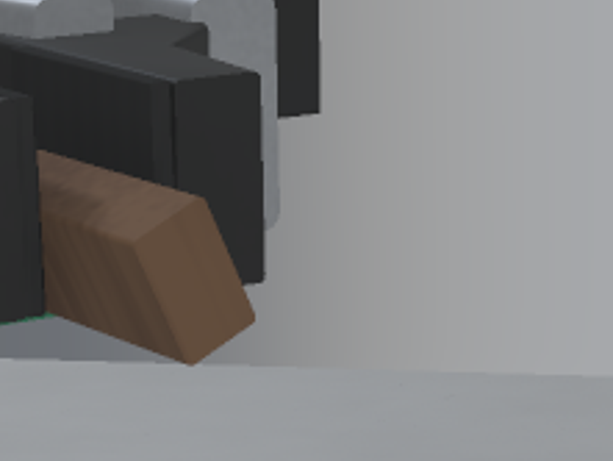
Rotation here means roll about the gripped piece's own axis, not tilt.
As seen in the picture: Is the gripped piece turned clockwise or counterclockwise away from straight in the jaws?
Counterclockwise
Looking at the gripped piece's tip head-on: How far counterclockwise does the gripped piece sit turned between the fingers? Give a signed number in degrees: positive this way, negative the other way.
+24
